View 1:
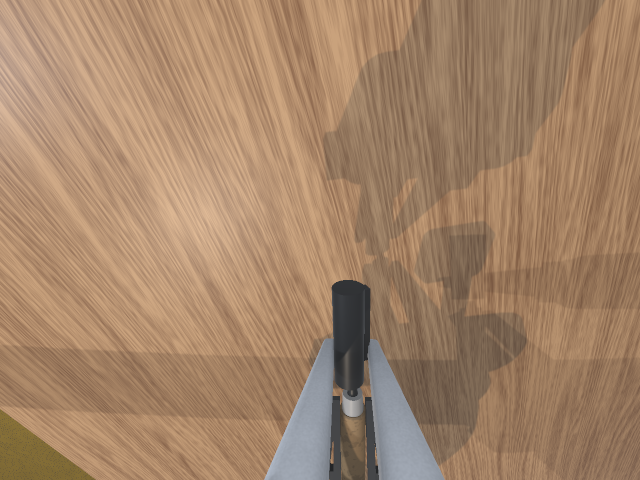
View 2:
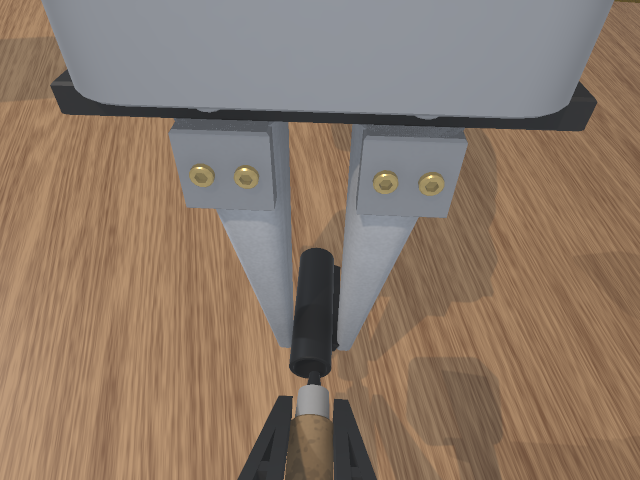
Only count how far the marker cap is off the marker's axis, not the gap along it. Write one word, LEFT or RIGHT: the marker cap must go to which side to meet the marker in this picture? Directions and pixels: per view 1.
RIGHT
